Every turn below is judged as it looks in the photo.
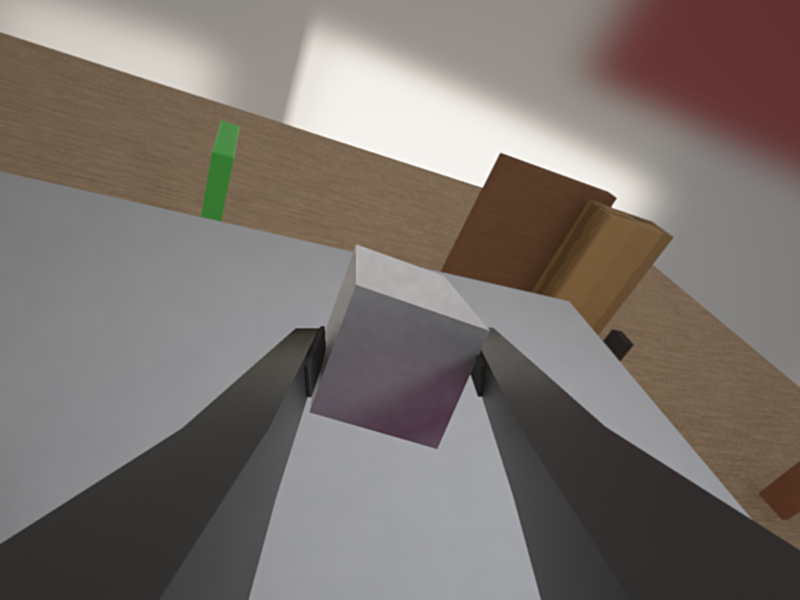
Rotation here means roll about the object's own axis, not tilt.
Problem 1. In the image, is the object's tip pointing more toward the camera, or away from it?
away

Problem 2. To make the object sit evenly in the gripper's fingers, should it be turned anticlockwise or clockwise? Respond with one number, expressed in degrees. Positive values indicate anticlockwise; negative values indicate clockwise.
21
